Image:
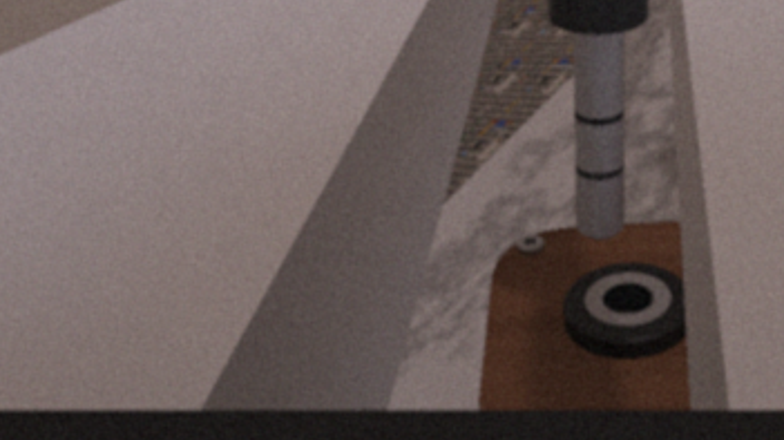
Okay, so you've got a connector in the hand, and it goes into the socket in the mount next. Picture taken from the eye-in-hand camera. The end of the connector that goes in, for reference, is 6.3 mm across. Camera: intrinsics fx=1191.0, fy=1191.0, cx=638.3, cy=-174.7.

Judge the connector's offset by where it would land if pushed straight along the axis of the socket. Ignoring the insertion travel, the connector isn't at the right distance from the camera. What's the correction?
Move it farther from the camera.
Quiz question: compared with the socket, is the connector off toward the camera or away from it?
Toward it
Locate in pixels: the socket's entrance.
[628, 298]
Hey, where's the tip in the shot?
[600, 230]
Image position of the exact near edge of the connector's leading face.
[600, 239]
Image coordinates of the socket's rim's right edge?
[653, 297]
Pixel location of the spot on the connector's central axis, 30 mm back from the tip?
[598, 15]
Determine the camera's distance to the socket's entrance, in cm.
17.6 cm
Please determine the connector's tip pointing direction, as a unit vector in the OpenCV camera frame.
[0.00, 0.97, 0.22]
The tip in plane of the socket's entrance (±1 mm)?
No
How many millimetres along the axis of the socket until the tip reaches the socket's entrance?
13.3 mm
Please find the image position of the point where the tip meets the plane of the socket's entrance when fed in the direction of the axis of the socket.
[603, 320]
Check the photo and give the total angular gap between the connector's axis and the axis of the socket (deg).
1.5 deg
